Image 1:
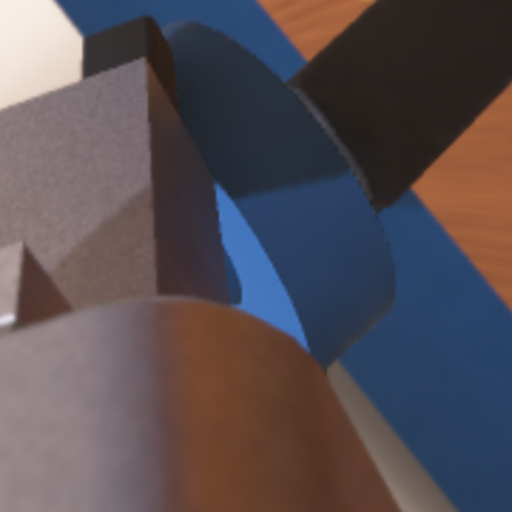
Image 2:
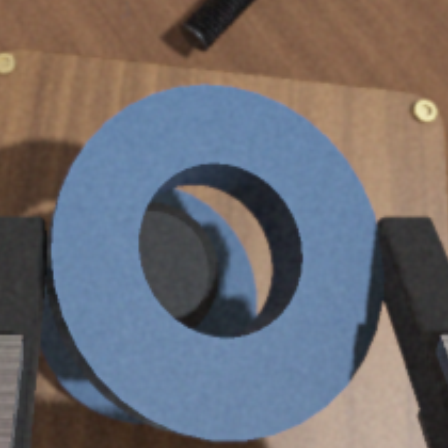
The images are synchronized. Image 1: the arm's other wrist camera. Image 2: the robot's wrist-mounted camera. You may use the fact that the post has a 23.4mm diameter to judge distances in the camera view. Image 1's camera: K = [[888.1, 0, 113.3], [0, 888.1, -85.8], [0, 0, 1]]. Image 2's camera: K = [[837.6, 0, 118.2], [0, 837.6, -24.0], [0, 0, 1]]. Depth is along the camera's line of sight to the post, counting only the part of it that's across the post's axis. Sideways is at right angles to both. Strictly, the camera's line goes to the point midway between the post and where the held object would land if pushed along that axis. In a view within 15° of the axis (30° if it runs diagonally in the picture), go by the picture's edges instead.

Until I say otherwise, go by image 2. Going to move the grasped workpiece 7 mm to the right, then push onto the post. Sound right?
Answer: No. That move goes the wrong way. Swing the grasped workpiece's back end 8° to the left, pivoting on its leading end. Shift the grasped workpiece 7 mm to the left. Then push it straight on.
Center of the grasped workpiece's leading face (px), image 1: (263, 166)
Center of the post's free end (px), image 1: (324, 154)
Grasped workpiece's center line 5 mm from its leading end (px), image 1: (237, 186)
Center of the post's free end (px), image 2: (151, 268)
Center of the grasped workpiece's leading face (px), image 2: (198, 261)
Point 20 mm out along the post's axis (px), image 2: (156, 250)
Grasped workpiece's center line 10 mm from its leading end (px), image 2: (213, 251)
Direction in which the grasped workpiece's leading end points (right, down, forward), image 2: [-0.14, 0.44, 0.89]
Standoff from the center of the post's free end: 10 mm
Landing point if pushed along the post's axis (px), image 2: (193, 269)
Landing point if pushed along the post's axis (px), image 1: (309, 123)

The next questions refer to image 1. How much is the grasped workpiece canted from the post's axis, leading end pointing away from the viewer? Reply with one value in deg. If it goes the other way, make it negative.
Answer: +6

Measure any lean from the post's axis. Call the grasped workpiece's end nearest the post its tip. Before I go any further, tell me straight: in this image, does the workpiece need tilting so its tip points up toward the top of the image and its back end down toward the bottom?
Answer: Yes

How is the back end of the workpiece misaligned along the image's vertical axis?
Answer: Tilted up
